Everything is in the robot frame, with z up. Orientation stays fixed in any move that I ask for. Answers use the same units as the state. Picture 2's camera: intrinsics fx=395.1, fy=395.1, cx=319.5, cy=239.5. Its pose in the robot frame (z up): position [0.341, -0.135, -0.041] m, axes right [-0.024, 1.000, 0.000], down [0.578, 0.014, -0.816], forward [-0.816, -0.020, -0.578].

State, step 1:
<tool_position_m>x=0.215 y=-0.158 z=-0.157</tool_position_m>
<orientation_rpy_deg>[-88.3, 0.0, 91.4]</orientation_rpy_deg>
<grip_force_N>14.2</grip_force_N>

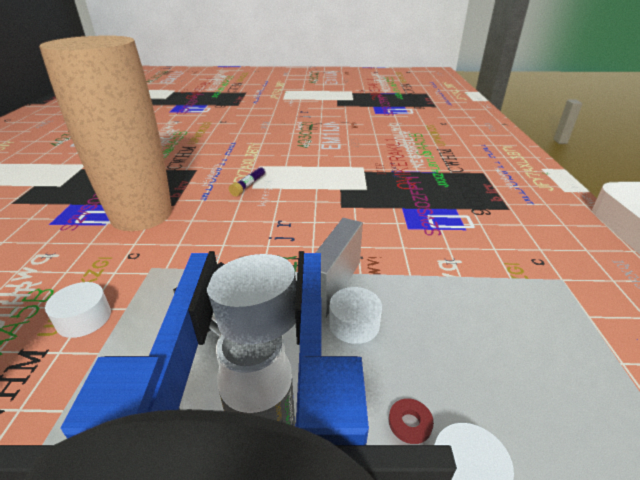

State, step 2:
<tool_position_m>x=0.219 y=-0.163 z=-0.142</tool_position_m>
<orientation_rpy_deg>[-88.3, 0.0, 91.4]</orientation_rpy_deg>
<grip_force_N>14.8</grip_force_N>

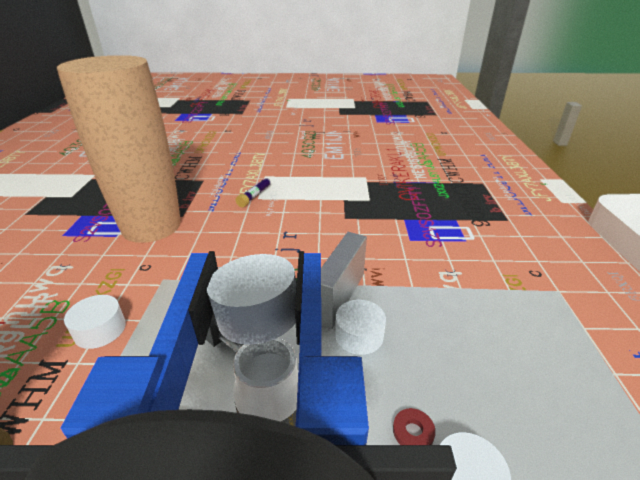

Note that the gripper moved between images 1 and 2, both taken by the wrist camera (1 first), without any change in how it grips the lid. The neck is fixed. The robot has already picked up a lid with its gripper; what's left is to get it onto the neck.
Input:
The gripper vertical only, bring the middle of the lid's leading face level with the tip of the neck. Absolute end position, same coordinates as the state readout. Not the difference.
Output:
x=0.219 y=-0.163 z=-0.168
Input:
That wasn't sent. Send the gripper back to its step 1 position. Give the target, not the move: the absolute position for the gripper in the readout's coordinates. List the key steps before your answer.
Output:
Now at x=0.219 y=-0.163 z=-0.142
Move by x=-0.004 y=0.005 z=-0.015
x: 0.219 - 0.004 = 0.215
y: -0.163 + 0.005 = -0.158
z: -0.142 - 0.015 = -0.157
Answer: x=0.215 y=-0.158 z=-0.157
